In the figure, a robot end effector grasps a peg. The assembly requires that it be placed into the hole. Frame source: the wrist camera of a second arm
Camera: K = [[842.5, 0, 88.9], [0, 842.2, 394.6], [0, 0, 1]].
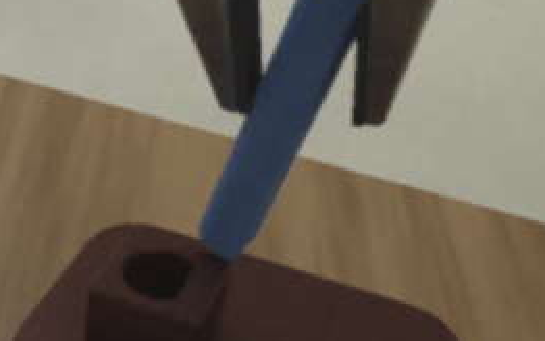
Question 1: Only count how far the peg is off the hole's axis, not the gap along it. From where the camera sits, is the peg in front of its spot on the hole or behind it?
behind
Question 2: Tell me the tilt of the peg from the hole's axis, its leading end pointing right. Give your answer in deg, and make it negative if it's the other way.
-11.0
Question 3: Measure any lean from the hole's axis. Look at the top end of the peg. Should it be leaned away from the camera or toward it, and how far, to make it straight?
Away from the camera, 2.2 degrees
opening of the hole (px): (162, 272)
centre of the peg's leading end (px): (228, 240)
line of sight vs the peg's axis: 53.8 degrees
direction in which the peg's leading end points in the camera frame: [-0.23, 0.61, 0.76]
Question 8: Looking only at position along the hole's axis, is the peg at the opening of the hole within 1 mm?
yes
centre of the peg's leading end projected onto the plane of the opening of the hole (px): (227, 244)
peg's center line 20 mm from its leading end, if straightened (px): (256, 104)
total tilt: 11.2 degrees
